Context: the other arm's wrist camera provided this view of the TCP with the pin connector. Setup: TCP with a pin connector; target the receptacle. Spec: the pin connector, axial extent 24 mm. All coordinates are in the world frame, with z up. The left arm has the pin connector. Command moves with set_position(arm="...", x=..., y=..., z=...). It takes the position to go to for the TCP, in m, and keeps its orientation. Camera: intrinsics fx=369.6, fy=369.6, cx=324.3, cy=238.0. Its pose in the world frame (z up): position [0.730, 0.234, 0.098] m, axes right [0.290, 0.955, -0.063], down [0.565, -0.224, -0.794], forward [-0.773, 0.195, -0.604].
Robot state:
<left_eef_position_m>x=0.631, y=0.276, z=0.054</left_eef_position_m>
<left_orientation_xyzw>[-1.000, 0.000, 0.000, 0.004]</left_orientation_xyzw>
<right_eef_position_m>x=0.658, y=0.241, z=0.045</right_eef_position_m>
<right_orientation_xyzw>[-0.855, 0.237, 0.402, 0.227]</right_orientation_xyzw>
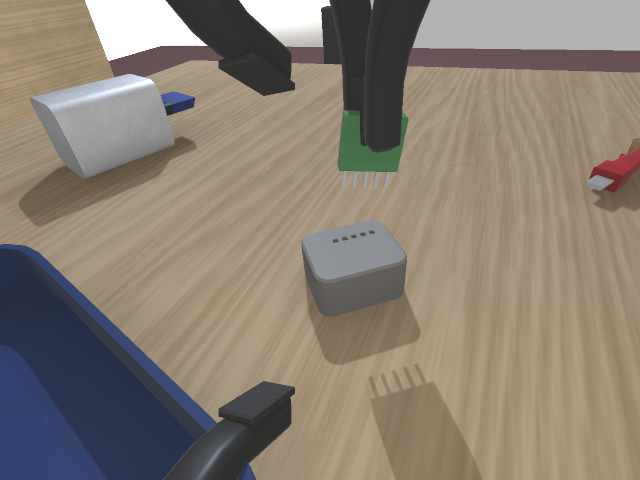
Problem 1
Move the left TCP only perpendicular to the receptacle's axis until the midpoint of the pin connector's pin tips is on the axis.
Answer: set_position(arm="left", x=0.629, y=0.273, z=0.054)
